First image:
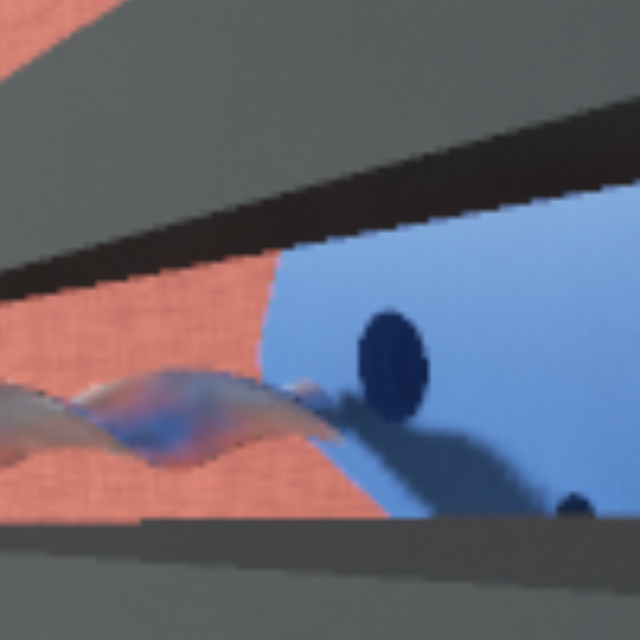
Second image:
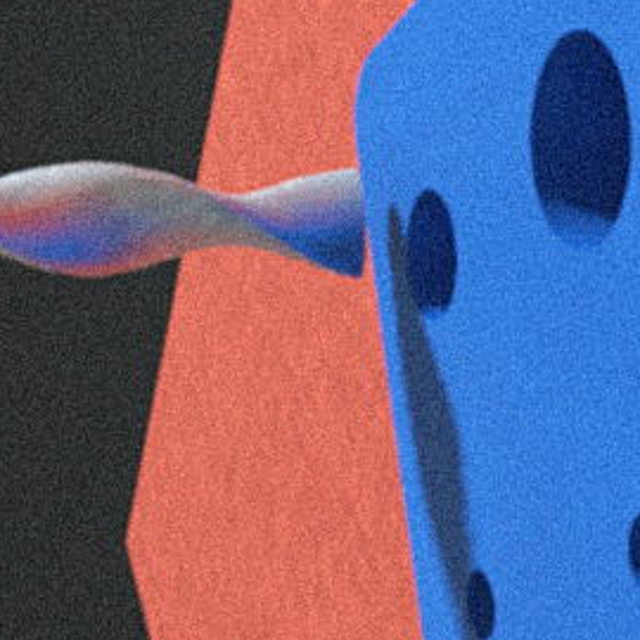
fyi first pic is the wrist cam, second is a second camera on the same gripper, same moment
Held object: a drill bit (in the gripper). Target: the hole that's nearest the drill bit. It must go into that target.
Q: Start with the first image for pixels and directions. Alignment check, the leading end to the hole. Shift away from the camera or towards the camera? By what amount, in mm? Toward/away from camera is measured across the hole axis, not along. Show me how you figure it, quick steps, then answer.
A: The first image: leading end at (321, 412), hole at (392, 367)
The second image: leading end at (356, 223), hole at (430, 255)
Let g be the gap along the axis, d the offset away from the first image's camera, and s the offset downward in the first image
s ≈ 3.5 mm
In the first image it looks 7.2 mm out along the axis: 0.77 g + 0.64 d - 0.01 s = 7.2
In the second image it looks -2.7 mm across the axis (down is positive): -0.67 d + 0.74 s = -2.7
Solving: g = 2.8 mm, d = 7.9 mm
Answer: 7.9 mm towards
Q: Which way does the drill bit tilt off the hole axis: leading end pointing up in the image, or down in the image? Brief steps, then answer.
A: Leading end at (321, 412)
30 mm back along its center line: (48, 426)
If it were straight, that would be at (52, 442)
The difference has a component of 16.1 px up in the image
At about 11.55 px/mm, that's 16.1 / 11.55 = 1.4 mm
Its rear end leans asin(1.4 / 30) = 3° that way, so its leading end points down in the image
Answer: down
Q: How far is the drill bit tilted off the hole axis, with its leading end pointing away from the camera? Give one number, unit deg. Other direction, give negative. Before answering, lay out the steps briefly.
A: Leading end at (321, 412)
30 mm back along its center line: (48, 426)
If it were straight, that would be at (52, 442)
The difference has a component of 2.5 px away from the camera
At about 5.61 px/mm, that's 2.5 / 5.61 = 0.4 mm
Its rear end leans asin(0.4 / 30) = 1° that way, so its leading end points towards the camera
Answer: -1
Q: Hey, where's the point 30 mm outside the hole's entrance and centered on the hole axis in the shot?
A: (122, 393)
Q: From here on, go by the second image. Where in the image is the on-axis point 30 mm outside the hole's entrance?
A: (41, 266)
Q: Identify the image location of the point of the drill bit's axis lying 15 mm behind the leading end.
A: (172, 220)
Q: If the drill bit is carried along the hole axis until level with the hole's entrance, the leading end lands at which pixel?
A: (390, 222)
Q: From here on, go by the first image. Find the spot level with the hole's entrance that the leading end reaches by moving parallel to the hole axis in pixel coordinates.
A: (344, 410)
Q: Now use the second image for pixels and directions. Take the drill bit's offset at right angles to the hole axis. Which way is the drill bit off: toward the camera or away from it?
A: Away from the camera, 8.3 mm.
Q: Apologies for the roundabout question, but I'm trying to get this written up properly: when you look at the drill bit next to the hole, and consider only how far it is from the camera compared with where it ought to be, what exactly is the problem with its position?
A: It's too far from the camera
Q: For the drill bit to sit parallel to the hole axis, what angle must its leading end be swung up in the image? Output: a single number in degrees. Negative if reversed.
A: 3
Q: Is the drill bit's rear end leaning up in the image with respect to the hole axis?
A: yes
